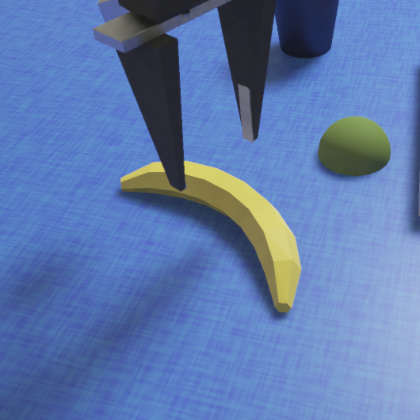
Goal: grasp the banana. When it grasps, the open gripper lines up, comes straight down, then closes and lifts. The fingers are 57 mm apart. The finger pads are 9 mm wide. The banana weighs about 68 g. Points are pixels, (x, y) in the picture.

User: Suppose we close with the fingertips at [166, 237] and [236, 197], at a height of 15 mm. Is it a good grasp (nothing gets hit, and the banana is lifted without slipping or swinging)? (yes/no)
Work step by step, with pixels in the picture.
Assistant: Way in: a finger hits the banana at [236, 187].
Answer: no
